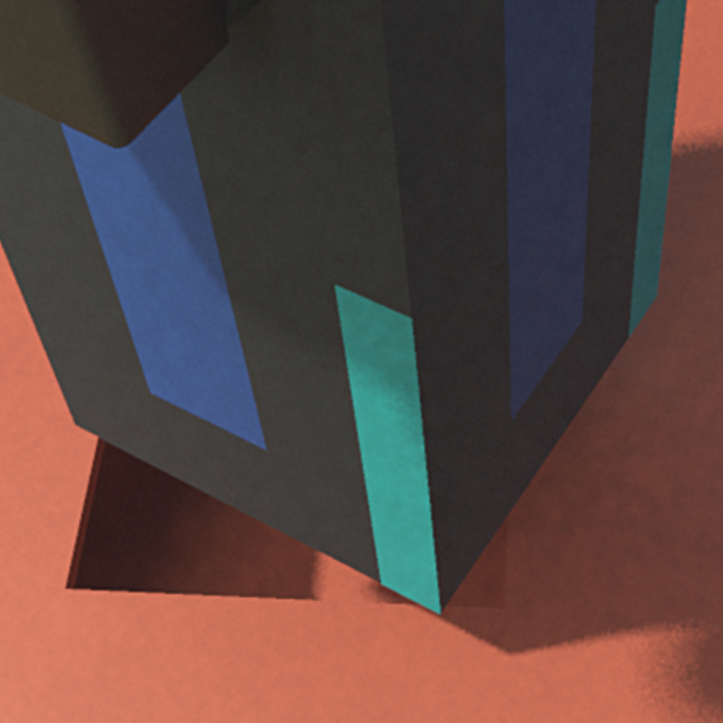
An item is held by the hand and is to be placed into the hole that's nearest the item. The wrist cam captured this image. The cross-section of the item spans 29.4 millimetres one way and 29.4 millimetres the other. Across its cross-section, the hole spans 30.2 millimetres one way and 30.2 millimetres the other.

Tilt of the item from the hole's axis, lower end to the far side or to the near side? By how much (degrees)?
near side, 1°

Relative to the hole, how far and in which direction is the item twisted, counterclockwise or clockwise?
It's twisted 28° clockwise.

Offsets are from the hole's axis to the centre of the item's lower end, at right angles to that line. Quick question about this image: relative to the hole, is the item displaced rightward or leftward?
It's displaced rightward.
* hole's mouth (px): (306, 416)
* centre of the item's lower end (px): (370, 360)
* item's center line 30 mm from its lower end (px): (323, 17)
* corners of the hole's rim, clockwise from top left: (137, 254), (518, 264), (504, 608), (64, 589)
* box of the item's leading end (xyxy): [75, 156, 657, 615]
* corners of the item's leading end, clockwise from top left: (313, 156), (657, 297), (440, 615), (75, 425)
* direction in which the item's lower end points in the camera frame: [0.07, 0.57, 0.82]
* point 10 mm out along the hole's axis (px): (291, 332)
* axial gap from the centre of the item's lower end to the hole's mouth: 6.6 mm
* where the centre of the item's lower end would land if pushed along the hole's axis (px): (375, 414)
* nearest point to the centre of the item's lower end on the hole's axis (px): (297, 363)
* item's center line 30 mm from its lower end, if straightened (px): (335, 24)
